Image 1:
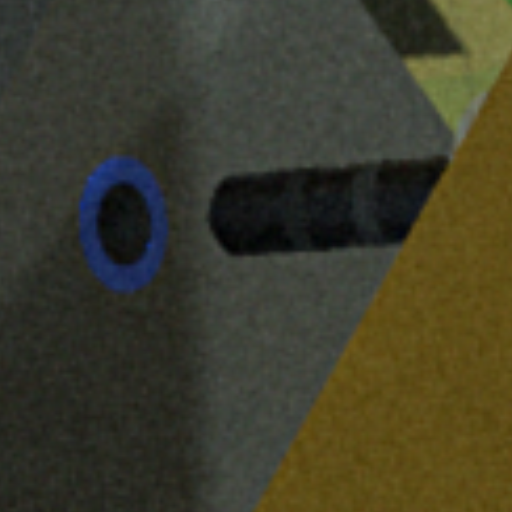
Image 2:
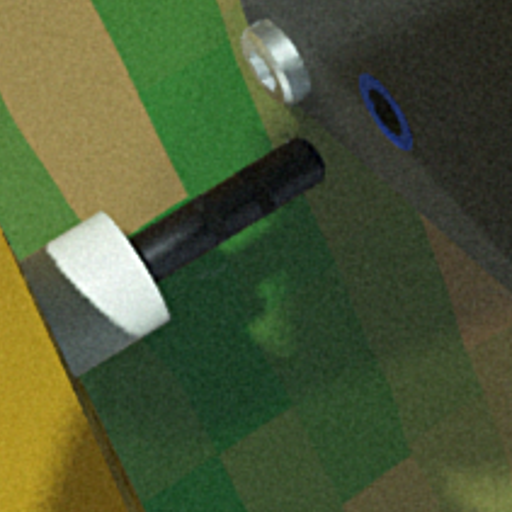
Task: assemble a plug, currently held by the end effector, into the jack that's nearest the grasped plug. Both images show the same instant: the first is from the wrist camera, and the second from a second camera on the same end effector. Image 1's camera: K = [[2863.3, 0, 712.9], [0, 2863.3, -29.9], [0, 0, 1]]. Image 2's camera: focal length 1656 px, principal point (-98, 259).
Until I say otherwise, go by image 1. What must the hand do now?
It's lined up and straight, so slide it straight in.
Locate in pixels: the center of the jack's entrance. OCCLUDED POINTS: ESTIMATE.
(123, 224)
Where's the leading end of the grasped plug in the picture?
(226, 216)
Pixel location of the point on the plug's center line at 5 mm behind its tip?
(322, 208)
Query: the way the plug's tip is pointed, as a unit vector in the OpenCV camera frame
[-0.88, 0.11, 0.46]
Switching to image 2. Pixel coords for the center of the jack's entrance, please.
(385, 111)
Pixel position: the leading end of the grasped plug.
(314, 155)
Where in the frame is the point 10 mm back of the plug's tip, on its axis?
(185, 234)
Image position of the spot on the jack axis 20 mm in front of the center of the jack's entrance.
(127, 269)
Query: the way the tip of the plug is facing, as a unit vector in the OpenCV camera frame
[0.85, -0.52, 0.01]
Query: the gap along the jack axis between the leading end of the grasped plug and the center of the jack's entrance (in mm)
5.5
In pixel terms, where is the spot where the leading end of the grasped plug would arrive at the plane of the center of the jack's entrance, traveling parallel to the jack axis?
(385, 111)
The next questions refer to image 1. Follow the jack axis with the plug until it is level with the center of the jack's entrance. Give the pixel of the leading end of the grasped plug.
(123, 224)
